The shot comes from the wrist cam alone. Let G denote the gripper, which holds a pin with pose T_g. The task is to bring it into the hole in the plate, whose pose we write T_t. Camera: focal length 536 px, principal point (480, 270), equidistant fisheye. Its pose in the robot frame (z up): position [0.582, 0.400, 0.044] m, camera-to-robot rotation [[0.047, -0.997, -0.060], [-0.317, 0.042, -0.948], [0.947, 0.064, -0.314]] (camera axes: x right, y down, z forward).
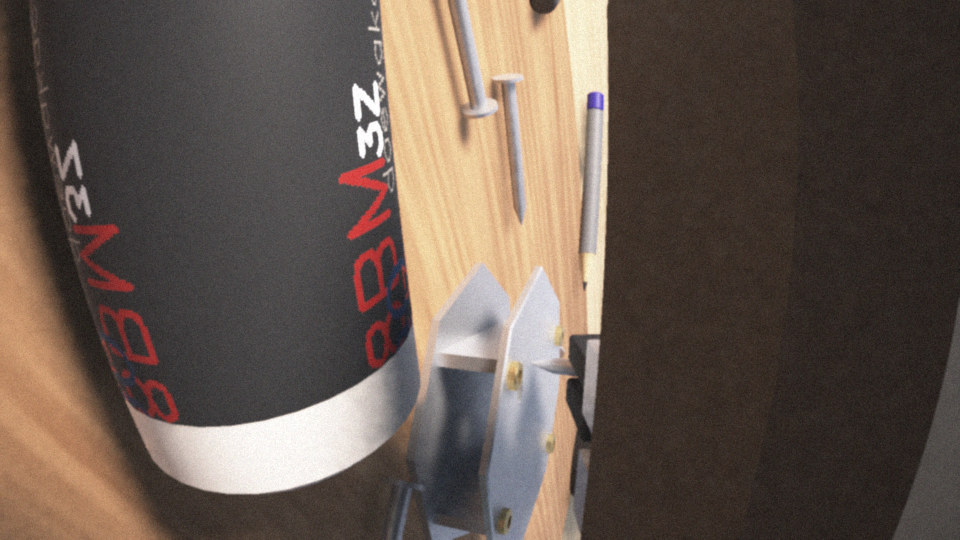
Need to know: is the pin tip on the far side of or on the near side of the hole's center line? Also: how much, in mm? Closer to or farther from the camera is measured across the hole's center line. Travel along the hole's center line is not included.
Far side, 7 mm

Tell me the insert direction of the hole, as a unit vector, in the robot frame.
[0.00, 0.00, -1.00]

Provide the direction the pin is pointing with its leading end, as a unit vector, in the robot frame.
[0.02, 0.03, -1.00]

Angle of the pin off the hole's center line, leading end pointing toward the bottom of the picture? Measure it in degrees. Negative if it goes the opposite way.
-1
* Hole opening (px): (520, 391)
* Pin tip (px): (531, 362)
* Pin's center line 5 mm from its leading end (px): (551, 365)
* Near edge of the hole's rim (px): (517, 391)
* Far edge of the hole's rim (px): (522, 391)
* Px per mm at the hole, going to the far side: 1.0
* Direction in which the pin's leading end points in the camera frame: [-0.96, -0.09, 0.28]
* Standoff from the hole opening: 0 mm
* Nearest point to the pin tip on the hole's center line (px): (520, 391)
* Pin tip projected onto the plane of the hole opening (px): (530, 362)
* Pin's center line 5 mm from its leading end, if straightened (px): (551, 365)
